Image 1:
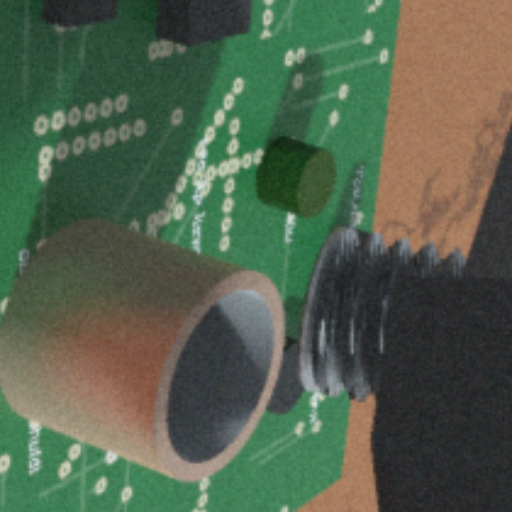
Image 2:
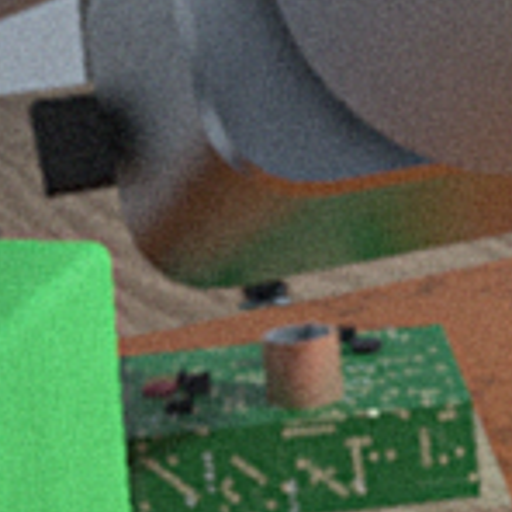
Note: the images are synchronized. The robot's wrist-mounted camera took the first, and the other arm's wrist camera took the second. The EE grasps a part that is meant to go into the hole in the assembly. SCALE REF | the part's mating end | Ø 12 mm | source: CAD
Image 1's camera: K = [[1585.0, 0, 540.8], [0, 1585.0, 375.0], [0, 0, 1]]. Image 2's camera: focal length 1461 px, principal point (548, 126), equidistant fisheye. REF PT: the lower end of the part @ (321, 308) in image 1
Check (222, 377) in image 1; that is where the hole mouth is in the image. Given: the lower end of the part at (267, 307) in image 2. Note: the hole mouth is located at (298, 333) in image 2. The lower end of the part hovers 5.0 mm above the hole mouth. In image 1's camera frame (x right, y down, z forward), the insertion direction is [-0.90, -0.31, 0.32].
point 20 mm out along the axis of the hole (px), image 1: (478, 471)
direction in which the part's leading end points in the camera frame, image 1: [-0.98, -0.20, 0.09]
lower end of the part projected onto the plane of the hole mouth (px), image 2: (269, 331)
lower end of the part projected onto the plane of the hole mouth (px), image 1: (260, 287)

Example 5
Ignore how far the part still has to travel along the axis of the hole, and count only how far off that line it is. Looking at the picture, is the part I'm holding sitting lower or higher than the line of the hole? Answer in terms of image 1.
higher

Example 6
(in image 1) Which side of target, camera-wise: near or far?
Far.

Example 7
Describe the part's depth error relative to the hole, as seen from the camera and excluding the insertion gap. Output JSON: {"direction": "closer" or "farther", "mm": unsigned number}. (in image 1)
{"direction": "farther", "mm": 0.6}

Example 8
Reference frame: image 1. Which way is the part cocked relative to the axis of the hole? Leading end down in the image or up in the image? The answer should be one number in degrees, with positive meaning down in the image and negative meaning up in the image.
+8

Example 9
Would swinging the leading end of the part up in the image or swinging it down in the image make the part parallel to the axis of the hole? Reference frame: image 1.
up

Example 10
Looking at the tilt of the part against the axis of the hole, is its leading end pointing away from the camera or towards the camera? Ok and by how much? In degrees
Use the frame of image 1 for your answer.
towards, 13°

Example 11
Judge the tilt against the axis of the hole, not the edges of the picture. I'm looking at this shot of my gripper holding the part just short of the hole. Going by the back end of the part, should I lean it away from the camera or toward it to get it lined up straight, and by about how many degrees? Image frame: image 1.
Toward the camera, 13°

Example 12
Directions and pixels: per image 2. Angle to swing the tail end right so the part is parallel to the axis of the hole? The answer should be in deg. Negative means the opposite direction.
+1
